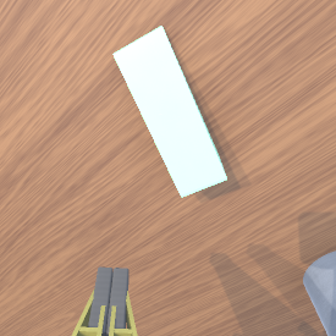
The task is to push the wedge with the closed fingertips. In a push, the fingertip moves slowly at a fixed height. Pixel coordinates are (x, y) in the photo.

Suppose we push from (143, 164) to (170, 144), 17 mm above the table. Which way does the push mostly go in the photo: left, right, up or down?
right

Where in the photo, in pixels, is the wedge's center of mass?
(180, 132)

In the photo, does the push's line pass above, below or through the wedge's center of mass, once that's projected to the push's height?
Through it

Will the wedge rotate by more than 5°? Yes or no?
No
